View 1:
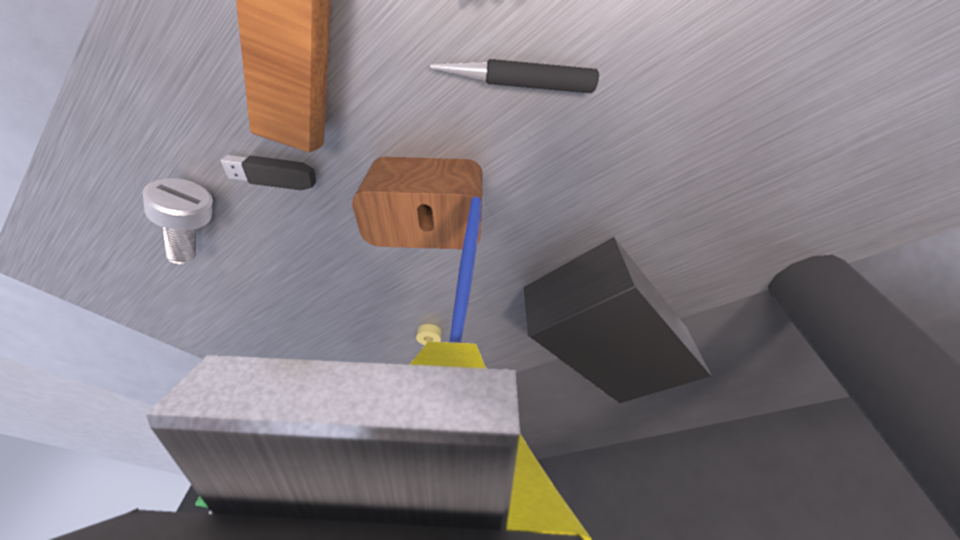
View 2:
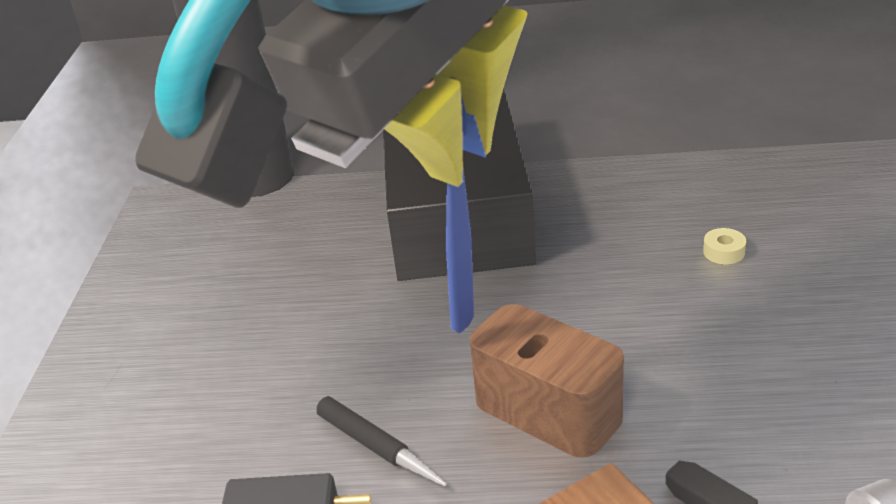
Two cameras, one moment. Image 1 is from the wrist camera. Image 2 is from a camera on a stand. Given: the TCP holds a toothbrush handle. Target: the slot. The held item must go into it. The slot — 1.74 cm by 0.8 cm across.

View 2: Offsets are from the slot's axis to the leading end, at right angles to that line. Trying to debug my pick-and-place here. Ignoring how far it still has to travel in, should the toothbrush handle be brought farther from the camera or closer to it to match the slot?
Closer
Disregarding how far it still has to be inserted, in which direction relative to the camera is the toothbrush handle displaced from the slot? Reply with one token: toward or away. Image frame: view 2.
away
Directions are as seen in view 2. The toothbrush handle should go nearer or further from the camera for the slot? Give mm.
Nearer, 6 mm.
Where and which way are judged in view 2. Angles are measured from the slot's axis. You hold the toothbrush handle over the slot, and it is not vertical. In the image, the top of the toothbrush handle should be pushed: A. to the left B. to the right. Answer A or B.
A
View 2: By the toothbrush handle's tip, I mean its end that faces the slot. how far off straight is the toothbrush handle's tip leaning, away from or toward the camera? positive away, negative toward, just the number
+2°
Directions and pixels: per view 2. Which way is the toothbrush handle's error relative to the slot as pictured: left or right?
Left
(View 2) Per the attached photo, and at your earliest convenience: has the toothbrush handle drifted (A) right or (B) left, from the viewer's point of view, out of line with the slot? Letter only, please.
B
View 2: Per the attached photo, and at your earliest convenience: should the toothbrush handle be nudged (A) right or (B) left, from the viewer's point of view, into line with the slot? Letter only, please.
A
